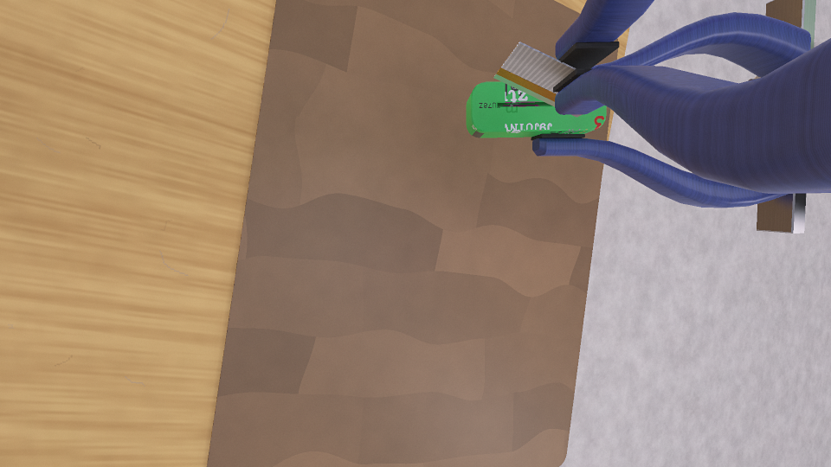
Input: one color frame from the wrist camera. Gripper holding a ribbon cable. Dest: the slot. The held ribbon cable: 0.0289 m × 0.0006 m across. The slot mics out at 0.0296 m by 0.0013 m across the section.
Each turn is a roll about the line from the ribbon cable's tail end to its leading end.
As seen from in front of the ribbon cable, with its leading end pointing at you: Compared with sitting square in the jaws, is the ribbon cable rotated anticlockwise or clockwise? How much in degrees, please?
25.2 degrees anticlockwise

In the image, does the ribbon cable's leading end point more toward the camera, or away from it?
Away
